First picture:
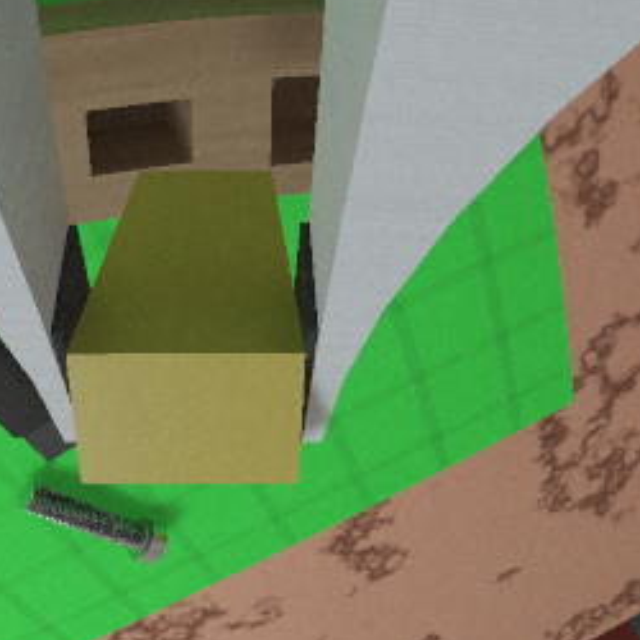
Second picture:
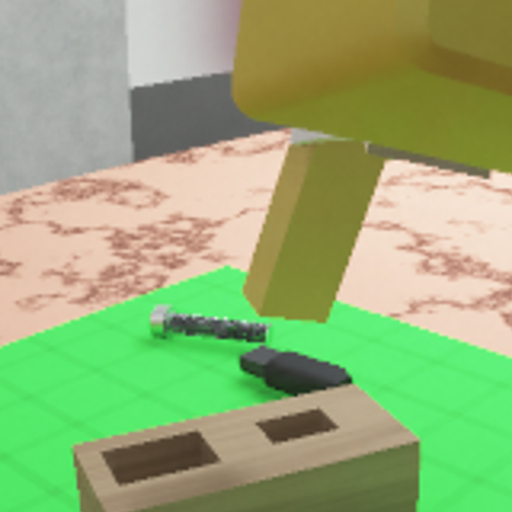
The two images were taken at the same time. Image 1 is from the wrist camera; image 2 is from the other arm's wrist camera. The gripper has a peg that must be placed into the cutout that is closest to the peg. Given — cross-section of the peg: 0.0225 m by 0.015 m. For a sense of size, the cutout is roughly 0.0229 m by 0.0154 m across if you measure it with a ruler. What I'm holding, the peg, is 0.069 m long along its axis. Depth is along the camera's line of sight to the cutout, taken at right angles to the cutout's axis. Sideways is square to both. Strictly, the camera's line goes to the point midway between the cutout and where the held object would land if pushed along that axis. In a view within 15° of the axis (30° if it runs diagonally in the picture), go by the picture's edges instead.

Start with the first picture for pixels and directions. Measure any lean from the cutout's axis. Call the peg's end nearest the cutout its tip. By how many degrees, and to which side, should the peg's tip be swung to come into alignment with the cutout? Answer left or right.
10 degrees, left

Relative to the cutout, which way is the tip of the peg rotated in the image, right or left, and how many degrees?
Right, 10 degrees

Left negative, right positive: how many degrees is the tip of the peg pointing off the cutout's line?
10°

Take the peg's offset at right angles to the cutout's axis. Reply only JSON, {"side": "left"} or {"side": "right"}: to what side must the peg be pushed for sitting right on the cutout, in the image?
{"side": "left"}

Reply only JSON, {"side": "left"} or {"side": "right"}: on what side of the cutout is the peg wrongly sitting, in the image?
{"side": "right"}

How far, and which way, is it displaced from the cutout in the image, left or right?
4 mm right

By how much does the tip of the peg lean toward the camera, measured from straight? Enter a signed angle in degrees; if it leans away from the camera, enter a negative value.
-15°
